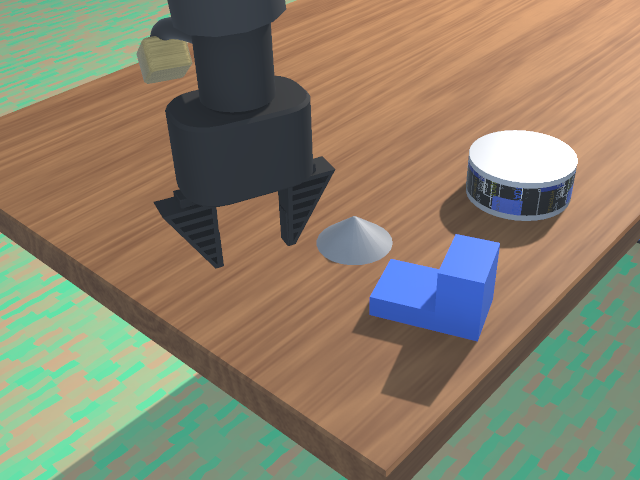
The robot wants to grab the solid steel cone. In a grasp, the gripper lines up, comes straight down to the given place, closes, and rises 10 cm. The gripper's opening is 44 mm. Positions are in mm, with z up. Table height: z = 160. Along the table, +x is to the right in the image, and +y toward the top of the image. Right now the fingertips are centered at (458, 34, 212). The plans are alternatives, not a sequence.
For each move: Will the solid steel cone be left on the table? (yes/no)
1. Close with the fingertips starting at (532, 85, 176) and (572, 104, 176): yes
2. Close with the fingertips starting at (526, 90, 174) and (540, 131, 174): yes
